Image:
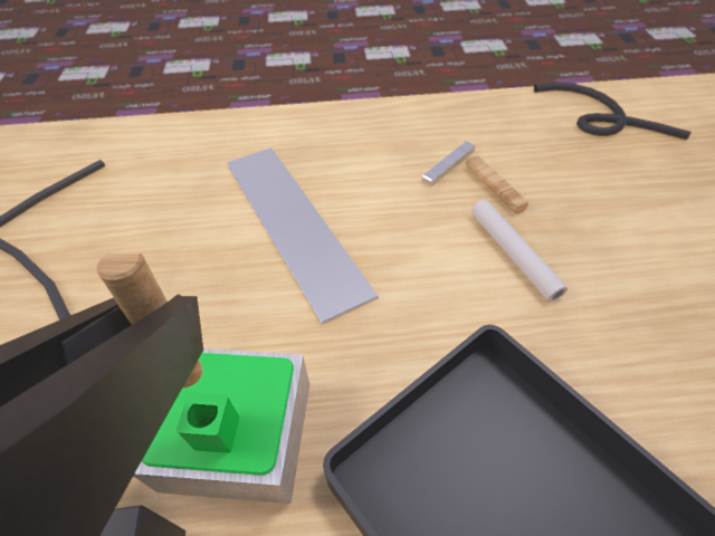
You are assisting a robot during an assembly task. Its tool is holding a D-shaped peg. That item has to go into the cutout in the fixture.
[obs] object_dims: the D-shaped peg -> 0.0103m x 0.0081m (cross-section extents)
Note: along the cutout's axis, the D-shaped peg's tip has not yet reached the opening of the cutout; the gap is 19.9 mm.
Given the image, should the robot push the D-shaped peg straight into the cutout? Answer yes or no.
No. Swing the D-shaped peg's top 2.9° down in the image, pivoting on its tip. Twist it 4.7° clockwise, as seen from its top. Shift the D-shaped peg 4.7 mm down in the image. Then push it straight in.
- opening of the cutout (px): (202, 413)
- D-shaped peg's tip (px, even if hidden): (187, 374)
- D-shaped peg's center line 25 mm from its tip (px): (160, 329)
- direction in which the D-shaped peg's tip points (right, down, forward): [0.01, 0.66, 0.75]
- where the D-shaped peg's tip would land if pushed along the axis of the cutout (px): (204, 399)
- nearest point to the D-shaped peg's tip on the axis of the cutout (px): (184, 388)
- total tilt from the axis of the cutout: 2.9°
